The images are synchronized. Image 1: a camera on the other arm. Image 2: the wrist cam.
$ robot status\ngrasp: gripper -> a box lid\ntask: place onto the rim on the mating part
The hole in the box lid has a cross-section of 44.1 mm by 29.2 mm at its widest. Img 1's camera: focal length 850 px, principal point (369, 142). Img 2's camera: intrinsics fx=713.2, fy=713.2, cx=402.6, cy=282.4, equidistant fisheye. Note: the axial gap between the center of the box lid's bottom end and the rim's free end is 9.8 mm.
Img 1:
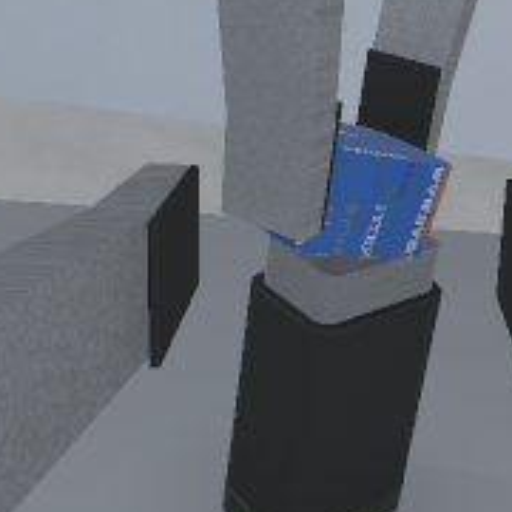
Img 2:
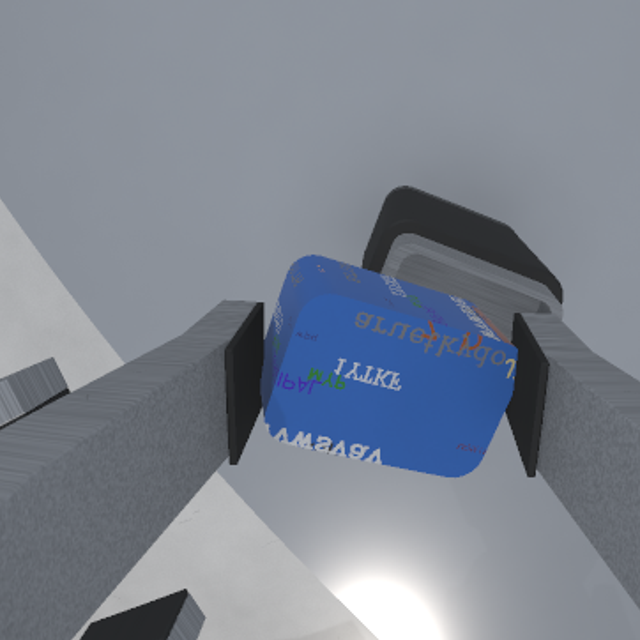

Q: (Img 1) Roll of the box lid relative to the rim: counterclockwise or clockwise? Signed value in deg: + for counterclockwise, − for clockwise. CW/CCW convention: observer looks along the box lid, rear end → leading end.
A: +0.5

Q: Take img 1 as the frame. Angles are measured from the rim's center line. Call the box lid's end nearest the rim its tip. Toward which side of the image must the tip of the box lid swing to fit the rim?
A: Right

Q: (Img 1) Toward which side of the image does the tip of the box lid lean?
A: Left

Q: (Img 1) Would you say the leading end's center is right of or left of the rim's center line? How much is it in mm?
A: Left, 7.7 mm

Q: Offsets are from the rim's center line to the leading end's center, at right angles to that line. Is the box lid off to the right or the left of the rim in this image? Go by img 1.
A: The left

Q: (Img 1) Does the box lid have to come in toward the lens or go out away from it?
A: out

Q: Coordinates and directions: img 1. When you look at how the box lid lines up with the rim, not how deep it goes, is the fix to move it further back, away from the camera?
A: Yes

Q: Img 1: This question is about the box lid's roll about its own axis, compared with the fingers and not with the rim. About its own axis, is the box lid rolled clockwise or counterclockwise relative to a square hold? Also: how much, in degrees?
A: Clockwise, 18.6°

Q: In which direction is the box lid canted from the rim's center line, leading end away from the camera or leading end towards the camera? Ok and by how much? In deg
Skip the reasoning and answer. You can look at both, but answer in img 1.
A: Towards, 10.2°

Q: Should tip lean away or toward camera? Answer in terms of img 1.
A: away
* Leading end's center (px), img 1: (328, 231)
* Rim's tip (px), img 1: (356, 238)
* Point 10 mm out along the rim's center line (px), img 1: (362, 205)
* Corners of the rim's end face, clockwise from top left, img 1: (263, 232), (377, 206), (446, 244), (331, 278)
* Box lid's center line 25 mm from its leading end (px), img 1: (360, 137)
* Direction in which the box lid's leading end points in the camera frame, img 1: [-0.32, 0.94, 0.14]
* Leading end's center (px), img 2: (372, 342)
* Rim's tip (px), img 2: (462, 326)
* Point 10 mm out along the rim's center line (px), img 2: (466, 339)
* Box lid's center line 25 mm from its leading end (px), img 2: (397, 394)
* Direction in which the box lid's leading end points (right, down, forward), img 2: [-0.23, -0.31, 0.92]
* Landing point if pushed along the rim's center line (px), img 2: (373, 329)
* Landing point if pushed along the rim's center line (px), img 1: (322, 266)
